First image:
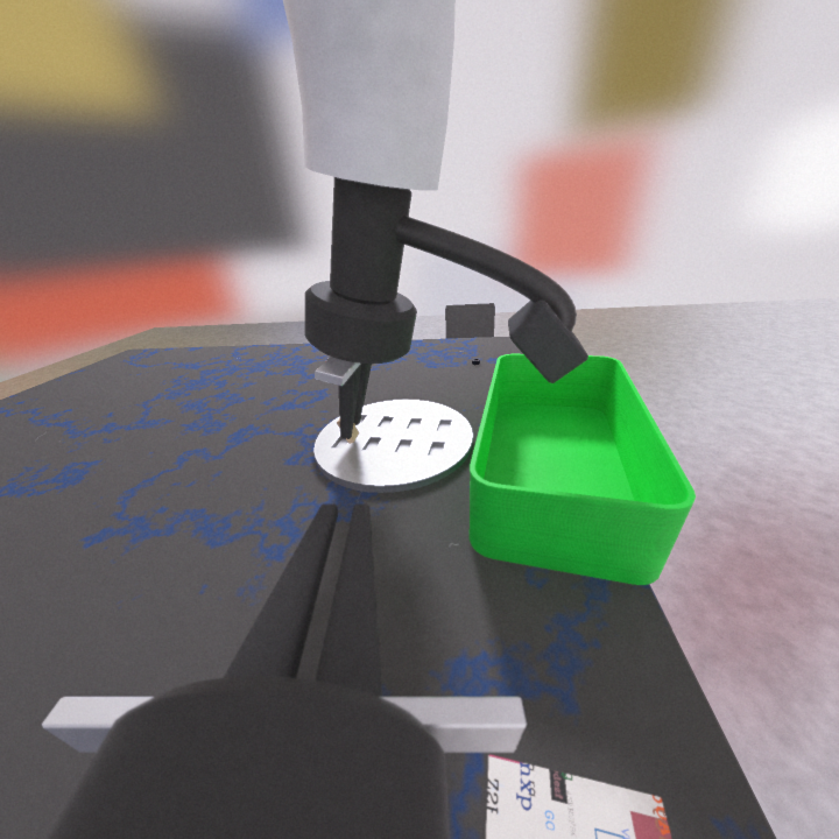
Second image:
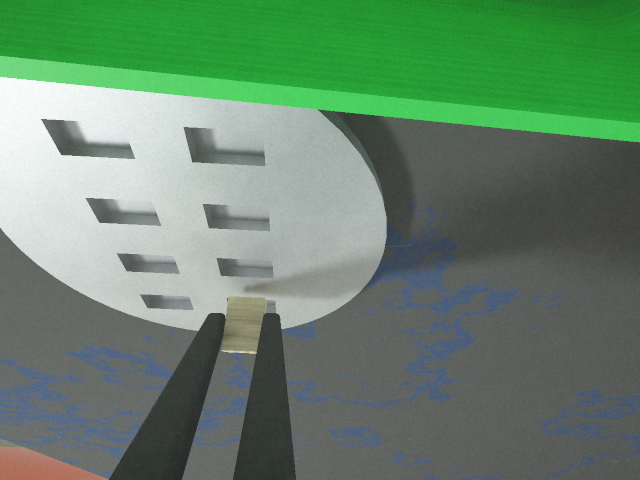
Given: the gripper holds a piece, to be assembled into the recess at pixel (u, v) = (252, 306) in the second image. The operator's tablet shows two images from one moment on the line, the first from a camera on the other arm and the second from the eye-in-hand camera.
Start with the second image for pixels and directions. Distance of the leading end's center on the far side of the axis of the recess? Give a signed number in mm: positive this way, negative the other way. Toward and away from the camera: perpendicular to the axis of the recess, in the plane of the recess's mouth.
-12.1
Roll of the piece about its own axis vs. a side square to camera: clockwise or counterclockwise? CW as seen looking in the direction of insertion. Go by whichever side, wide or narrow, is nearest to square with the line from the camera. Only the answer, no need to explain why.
counterclockwise
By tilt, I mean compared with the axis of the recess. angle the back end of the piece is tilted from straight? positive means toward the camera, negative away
-21°
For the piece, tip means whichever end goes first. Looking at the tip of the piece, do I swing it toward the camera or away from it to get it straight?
Away
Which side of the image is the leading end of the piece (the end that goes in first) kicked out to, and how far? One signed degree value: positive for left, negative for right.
3°
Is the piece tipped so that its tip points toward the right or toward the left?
Its tip points toward the left.
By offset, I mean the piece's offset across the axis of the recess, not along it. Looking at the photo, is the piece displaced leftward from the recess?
Yes
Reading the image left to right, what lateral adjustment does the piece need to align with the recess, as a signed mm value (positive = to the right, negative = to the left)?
+2.2 mm
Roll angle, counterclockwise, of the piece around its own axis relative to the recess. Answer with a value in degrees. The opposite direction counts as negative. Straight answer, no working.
3
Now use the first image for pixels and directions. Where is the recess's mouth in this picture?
(342, 441)
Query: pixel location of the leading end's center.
(354, 438)
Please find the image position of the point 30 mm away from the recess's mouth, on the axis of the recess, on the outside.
(335, 410)
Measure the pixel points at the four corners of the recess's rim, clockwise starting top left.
(341, 434), (352, 435), (343, 448), (330, 447)
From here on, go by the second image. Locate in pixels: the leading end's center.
(248, 298)
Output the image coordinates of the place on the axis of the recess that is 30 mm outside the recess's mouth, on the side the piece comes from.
(240, 372)
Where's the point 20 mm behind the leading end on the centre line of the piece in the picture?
(242, 348)
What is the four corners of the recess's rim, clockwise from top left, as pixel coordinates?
(226, 298), (275, 300), (276, 313), (229, 311)
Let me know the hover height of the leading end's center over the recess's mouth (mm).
3.7 mm
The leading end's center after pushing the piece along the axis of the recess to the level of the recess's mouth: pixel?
(249, 290)
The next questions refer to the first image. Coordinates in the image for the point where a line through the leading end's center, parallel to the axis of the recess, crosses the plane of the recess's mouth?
(355, 442)
